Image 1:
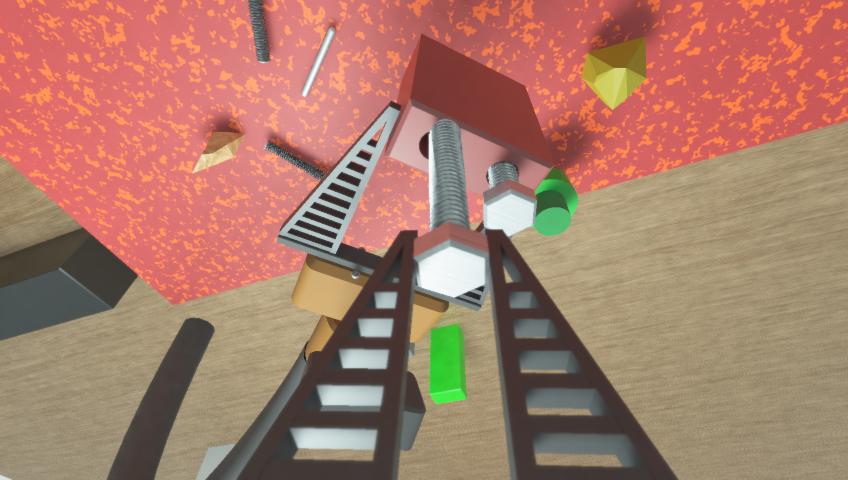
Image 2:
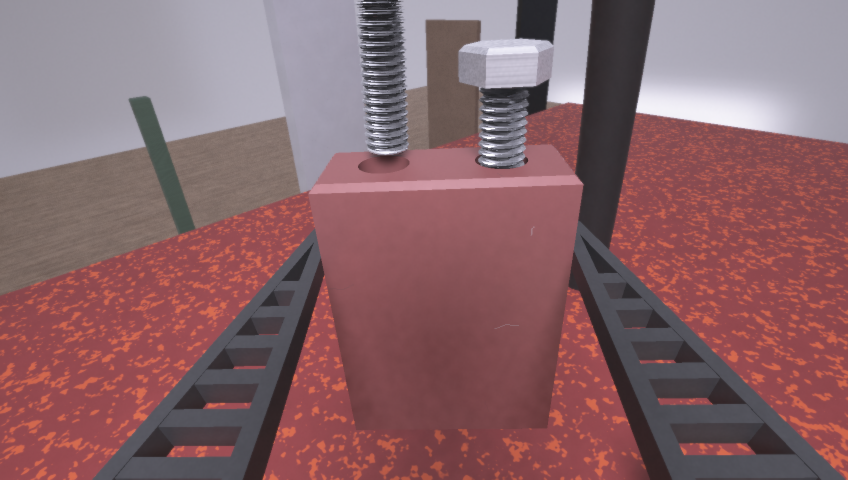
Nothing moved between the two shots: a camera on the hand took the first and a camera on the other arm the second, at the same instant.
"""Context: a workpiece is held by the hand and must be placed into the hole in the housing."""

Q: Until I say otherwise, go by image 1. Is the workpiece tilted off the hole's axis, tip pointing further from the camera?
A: No
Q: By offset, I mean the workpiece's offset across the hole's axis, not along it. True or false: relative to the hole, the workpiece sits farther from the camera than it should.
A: False
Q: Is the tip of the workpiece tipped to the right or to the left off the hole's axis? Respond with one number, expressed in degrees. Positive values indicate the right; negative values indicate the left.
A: -2
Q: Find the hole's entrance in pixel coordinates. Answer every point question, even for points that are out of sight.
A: [435, 146]
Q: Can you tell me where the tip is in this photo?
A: [445, 132]
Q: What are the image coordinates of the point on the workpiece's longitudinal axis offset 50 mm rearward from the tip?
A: [449, 215]
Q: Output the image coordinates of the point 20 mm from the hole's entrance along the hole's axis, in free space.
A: [434, 172]
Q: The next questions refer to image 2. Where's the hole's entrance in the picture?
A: [383, 164]
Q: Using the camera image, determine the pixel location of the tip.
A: [387, 148]
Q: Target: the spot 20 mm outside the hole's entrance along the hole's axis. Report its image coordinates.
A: [375, 84]
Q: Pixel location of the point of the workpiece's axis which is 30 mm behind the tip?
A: [381, 27]
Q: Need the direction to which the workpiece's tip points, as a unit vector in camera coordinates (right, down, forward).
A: [0.00, 0.85, 0.52]
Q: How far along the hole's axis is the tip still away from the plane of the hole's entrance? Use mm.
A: 1.7 mm
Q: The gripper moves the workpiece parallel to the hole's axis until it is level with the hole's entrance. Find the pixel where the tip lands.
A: [388, 154]
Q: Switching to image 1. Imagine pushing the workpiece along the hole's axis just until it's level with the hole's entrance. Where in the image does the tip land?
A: [445, 130]
